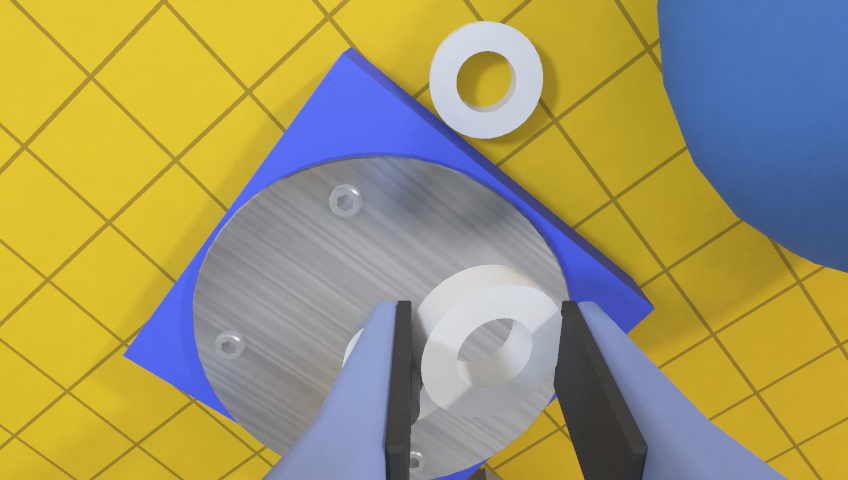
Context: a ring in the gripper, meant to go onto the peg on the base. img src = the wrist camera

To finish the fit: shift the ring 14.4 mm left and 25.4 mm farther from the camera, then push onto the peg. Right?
No. Tilt the ring's back end 18 deg left and 2 deg closer to the camera, pivoting on its leading end. Then make that move, and push it straight on.
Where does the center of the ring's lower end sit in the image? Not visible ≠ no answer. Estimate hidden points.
(477, 329)
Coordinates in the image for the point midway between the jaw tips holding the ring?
(484, 343)
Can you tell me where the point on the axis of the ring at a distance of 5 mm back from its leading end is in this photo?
(491, 348)
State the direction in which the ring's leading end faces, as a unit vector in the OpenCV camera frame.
[-0.30, -0.40, 0.87]
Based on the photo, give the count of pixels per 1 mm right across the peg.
5.4
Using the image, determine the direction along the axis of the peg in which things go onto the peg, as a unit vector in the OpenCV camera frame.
[0.00, -0.39, 0.92]
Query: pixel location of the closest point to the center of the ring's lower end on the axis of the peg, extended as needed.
(388, 462)
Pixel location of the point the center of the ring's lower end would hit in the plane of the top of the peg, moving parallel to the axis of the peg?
(471, 292)
